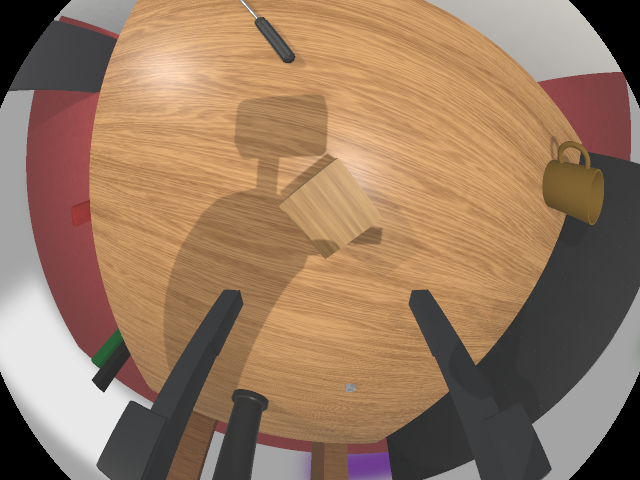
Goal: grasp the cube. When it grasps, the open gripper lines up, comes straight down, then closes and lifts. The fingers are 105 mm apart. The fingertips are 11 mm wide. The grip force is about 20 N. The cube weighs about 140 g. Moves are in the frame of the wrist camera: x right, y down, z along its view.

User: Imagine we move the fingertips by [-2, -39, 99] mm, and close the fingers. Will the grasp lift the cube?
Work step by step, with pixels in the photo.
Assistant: Open fingertips: [271, 236] and [371, 236]
Their height above the table: 23 mm
Way in: clear.
The fingers overlap it by 38 mm from their tips.
They meet a corner or a slope.
That's too steep for friction to hold.
Answer: No.

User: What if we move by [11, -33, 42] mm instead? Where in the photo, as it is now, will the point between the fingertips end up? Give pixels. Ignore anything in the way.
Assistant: [339, 243]

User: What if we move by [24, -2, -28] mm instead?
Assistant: [377, 312]

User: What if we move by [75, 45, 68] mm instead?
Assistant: [399, 321]

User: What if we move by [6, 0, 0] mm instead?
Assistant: [335, 300]
